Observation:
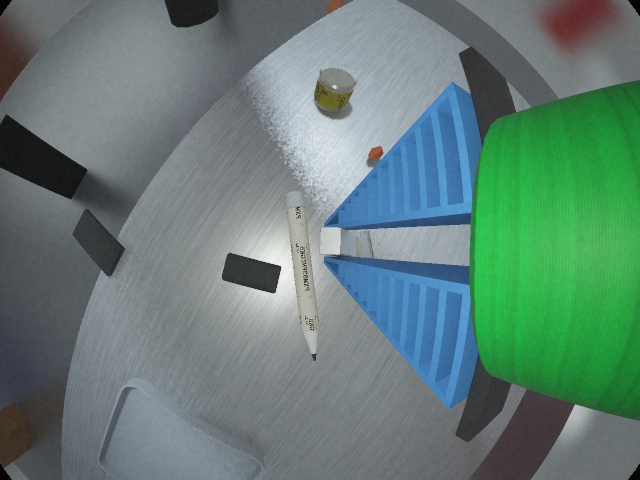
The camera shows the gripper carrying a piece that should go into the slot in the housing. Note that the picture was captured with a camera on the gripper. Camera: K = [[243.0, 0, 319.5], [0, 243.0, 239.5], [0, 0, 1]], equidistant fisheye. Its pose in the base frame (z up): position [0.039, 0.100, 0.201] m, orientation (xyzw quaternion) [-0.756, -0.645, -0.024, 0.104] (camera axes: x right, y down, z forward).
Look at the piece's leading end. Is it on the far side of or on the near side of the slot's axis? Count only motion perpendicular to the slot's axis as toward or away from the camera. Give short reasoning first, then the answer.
Tip at [348, 246], slot at [350, 247]
Gap along the axis ≈ 18.0 mm
Pushed straight in, it lands at [355, 246]
Its miss has a component of 4.7 px to the near side
Scale that way ≈ 1.25 px/mm
Offset = 4.7 / 1.25 = 3.8 mm
So: Near side

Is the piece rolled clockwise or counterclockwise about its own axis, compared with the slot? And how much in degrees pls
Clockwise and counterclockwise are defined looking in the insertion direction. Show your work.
Across its tip, its midline runs from [347, 256] to [348, 236]
Matched to the slot, that would run from [349, 256] to [346, 236]
So it's rolled about 11° clockwise
So: Clockwise, 11 deg

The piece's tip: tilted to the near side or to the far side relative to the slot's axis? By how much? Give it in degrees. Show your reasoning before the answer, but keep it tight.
Tip at [348, 246]
30 mm back along its center line: [337, 243]
If it were straight, that would be at [332, 246]
The difference has a component of 5.5 px to the near side
At about 1.62 px/mm, that's 5.5 / 1.62 = 3.4 mm
Its rear end leans asin(3.4 / 30) = 7° that way, so its tip points to the far side
So: Far side, 7 deg

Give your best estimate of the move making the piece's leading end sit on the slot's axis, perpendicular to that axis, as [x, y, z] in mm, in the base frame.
[0.5, -3.2, -2.2]

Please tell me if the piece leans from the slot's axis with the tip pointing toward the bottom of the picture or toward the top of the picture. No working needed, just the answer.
Down

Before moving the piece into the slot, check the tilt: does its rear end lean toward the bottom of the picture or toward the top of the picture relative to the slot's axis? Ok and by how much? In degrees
Up, 4 deg

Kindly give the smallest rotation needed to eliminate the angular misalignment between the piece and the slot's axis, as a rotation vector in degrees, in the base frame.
[7, 2, 2]
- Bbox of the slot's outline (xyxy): [340, 235, 361, 259]
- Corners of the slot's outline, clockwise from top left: [340, 238], [357, 235], [361, 257], [344, 259]
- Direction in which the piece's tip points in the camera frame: [0.31, 0.09, 0.95]
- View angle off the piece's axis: 12 deg
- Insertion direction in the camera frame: [0.42, 0.02, 0.91]
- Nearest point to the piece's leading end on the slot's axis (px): [343, 248]
